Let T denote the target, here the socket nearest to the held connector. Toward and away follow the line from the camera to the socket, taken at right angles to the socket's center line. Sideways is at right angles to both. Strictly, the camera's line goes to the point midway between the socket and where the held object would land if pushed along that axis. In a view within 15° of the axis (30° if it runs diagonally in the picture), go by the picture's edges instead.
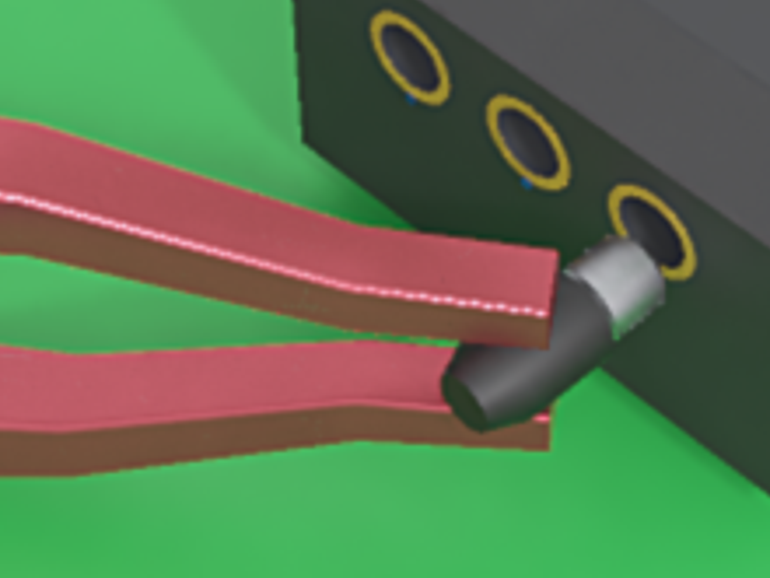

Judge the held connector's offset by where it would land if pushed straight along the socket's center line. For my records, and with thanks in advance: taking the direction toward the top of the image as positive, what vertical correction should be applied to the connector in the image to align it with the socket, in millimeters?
+3 mm
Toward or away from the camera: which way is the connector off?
Away from the camera
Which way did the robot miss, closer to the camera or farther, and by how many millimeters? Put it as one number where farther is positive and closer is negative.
+3 mm
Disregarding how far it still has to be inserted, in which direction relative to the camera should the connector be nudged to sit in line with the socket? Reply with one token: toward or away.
toward
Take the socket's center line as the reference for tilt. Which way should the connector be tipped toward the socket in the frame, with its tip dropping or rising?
rising
